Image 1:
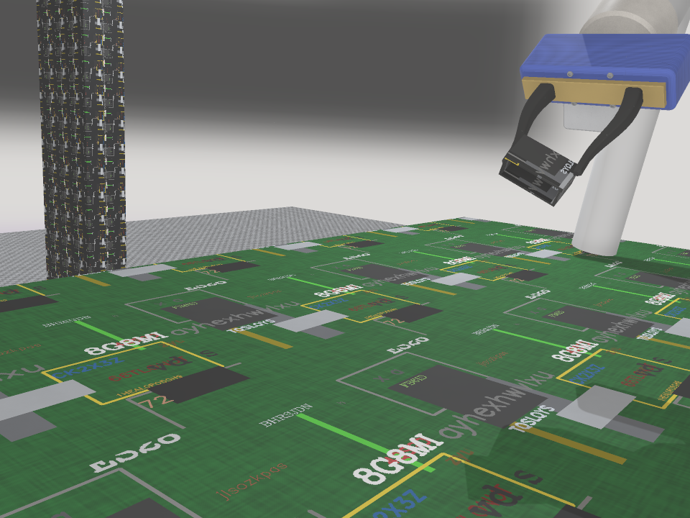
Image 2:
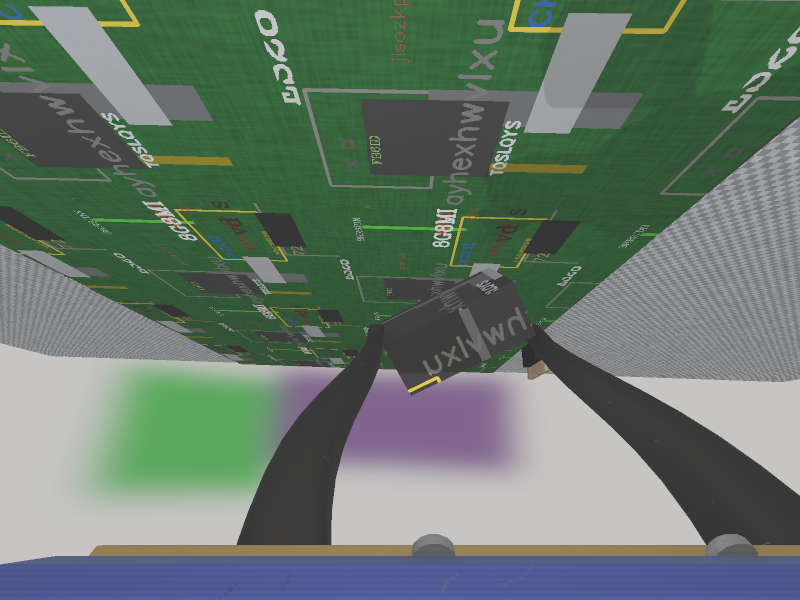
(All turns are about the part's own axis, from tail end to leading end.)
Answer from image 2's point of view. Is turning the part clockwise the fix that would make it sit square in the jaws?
Yes
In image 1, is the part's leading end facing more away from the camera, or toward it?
Toward
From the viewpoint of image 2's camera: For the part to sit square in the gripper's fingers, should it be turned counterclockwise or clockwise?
Clockwise
